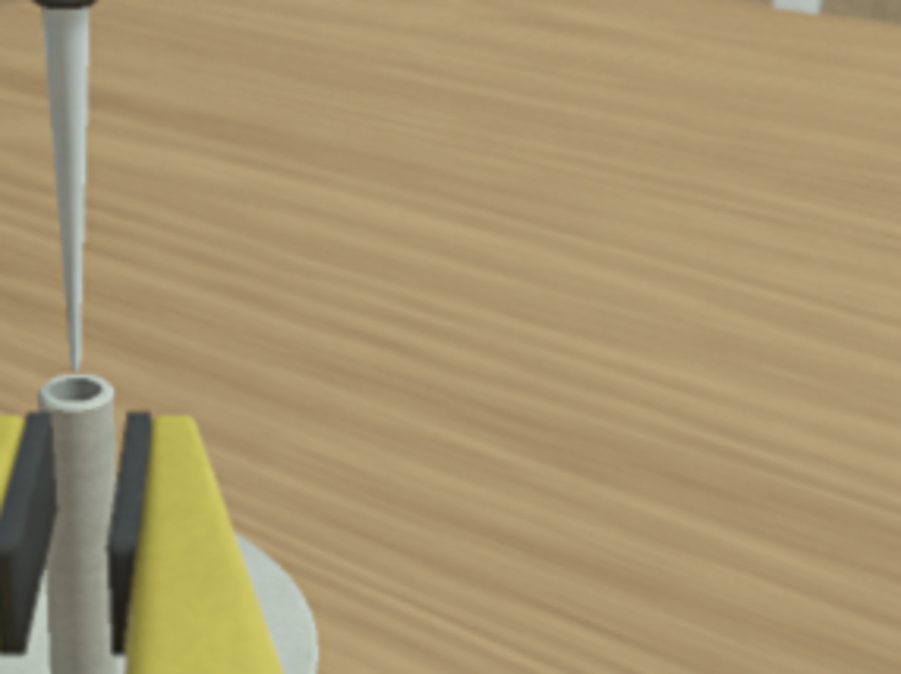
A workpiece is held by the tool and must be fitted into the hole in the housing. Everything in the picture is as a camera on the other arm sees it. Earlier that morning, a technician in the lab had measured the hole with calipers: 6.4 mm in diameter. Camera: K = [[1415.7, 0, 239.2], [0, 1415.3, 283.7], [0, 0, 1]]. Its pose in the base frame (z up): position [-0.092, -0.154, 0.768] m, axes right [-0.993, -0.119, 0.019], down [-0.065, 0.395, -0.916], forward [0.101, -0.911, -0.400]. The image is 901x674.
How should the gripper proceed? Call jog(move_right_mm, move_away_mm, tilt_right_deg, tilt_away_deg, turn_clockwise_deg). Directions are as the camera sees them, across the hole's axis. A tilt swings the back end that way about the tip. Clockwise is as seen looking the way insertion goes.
jog(0.0, 0.0, 0, 0, 0)

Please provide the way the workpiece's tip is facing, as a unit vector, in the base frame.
[0.00, 0.00, -1.00]

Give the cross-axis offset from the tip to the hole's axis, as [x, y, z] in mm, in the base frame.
[0.0, 0.0, 0.0]

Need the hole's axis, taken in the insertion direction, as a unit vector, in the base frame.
[0.00, 0.00, -1.00]

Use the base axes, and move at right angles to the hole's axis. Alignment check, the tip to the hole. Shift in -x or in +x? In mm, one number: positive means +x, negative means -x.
0.0

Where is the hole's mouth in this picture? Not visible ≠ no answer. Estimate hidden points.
(75, 389)

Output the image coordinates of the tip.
(74, 369)

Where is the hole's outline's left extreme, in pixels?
(49, 390)

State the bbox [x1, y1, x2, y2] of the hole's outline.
[49, 377, 102, 402]

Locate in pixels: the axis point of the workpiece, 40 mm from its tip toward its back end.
(66, 42)

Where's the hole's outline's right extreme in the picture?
(102, 388)

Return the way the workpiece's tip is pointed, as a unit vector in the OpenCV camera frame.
[-0.02, 0.92, 0.40]

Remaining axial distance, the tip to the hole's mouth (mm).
2.8 mm

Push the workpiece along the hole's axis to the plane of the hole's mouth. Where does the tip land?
(75, 389)

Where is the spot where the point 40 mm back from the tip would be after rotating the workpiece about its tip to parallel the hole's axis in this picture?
(64, 42)
